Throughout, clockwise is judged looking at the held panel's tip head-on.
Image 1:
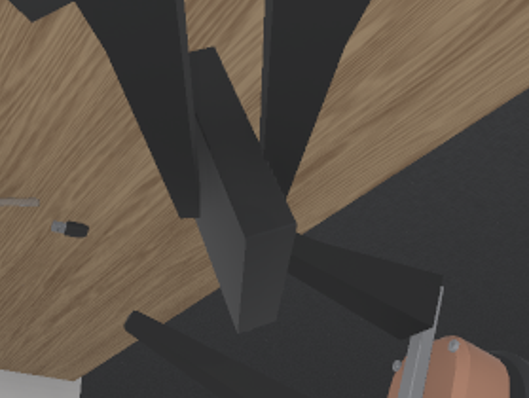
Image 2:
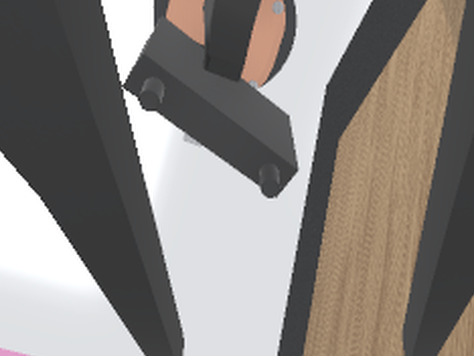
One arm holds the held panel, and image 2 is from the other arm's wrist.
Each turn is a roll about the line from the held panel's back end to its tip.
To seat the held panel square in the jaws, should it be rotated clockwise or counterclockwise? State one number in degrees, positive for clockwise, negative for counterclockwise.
-18

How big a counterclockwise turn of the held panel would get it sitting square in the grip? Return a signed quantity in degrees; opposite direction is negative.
+18
